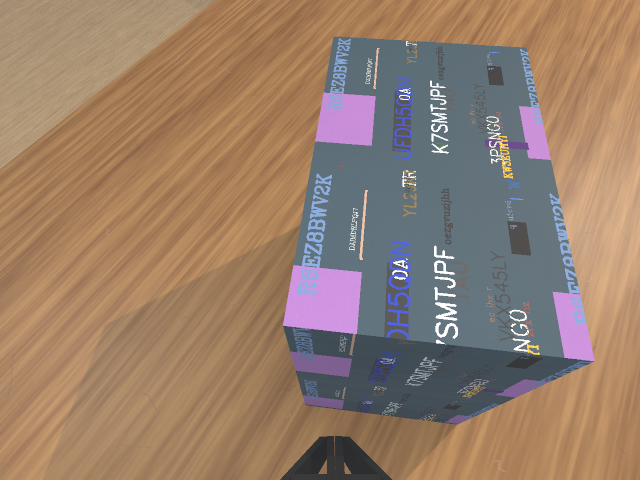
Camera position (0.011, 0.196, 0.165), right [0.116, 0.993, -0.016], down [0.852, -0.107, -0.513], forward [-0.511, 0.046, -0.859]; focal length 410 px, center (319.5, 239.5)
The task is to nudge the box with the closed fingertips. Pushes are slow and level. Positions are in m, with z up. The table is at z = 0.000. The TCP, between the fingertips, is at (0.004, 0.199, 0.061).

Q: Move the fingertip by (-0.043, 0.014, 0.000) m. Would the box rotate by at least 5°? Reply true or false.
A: true

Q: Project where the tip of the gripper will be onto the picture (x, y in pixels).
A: (363, 270)

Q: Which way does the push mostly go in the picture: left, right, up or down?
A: up

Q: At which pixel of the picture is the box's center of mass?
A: (401, 249)

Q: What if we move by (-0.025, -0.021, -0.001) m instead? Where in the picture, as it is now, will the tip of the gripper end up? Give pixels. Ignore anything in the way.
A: (239, 349)

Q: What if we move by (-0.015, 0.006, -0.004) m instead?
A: (349, 378)

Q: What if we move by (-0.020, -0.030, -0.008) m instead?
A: (210, 381)

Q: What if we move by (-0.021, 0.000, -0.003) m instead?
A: (323, 356)
